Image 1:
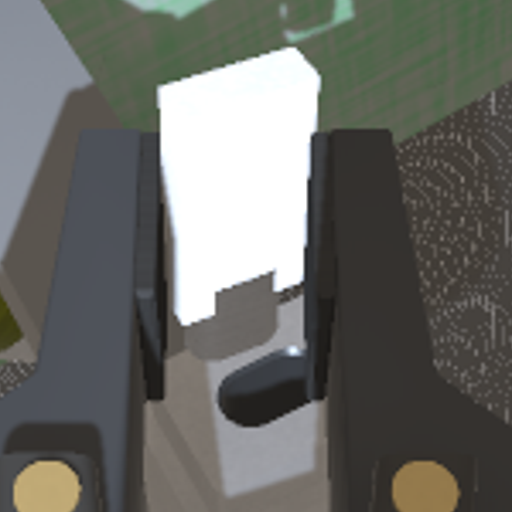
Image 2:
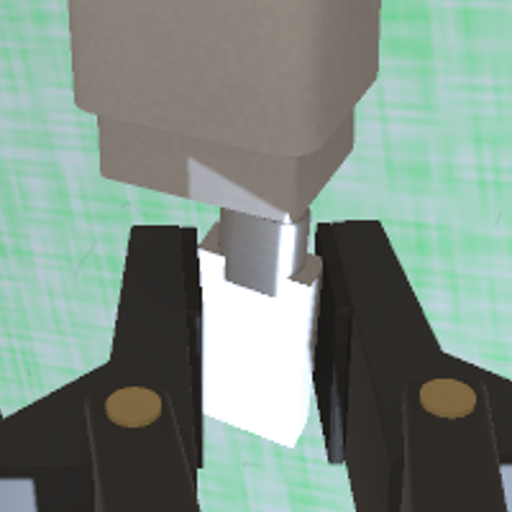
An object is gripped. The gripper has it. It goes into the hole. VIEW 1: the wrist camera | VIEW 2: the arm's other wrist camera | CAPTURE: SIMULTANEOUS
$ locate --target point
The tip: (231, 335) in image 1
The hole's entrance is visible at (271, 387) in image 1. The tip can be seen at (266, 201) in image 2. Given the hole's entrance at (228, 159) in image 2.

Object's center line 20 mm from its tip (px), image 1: (236, 182)
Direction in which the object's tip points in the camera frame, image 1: [-0.02, 0.72, 0.69]
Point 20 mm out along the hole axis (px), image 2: (230, 331)
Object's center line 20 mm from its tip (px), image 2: (254, 343)
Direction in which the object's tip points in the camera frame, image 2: [0.03, -0.81, -0.58]
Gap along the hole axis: 6 mm
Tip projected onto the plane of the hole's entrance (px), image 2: (266, 147)
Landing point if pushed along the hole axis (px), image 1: (233, 368)
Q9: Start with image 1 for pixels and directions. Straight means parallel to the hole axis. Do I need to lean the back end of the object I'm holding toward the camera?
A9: Yes.
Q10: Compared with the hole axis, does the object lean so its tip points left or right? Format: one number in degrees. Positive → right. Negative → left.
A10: -3
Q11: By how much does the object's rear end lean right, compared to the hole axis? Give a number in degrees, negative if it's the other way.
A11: 3
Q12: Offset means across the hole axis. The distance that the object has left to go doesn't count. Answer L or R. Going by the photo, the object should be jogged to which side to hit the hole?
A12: R
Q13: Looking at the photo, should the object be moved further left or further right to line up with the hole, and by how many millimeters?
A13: Further right, 4 mm
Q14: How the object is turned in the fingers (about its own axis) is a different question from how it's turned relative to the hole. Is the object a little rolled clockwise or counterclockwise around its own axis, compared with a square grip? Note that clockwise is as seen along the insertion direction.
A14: Counterclockwise
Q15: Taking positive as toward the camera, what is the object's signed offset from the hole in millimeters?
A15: -2 mm
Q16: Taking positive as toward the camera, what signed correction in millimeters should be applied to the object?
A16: +2 mm
